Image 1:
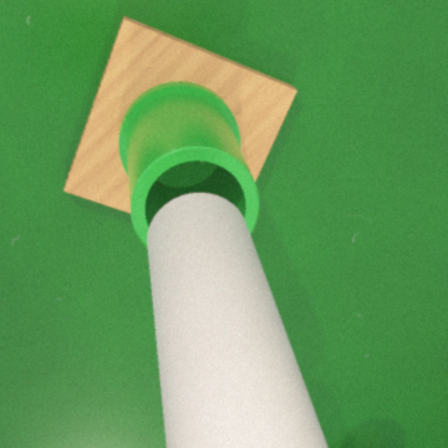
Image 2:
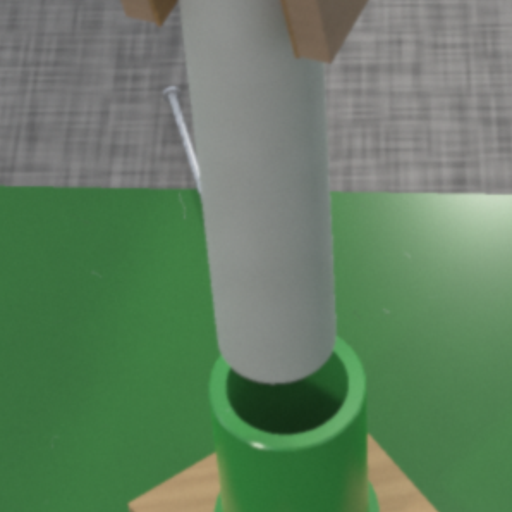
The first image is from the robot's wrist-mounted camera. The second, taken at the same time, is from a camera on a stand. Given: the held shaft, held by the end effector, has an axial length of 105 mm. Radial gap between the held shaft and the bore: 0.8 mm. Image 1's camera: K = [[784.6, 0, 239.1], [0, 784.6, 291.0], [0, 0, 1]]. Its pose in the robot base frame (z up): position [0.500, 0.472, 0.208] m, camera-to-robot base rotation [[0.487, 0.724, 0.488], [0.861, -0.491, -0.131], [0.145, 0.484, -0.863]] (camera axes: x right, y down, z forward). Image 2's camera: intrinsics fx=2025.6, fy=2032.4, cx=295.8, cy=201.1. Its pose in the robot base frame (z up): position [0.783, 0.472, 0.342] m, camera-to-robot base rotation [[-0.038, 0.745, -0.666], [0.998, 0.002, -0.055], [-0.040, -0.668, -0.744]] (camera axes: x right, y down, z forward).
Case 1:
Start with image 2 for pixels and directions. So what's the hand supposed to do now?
Move the held shaft 1 mm right. Then slide it straight in.
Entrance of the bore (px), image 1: x=195, y=209
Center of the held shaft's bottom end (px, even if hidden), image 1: x=197, y=236
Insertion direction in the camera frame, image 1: [-0.14, -0.48, 0.86]
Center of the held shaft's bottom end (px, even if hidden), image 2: x=277, y=342
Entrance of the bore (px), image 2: x=287, y=384
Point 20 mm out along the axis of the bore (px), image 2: x=282, y=313
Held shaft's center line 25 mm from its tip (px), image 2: x=270, y=248
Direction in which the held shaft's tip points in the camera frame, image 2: [0.04, 0.67, 0.74]
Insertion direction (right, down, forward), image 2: [0.04, 0.67, 0.74]
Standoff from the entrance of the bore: 12 mm
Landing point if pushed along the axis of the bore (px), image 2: x=280, y=384
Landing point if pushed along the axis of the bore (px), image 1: x=191, y=212
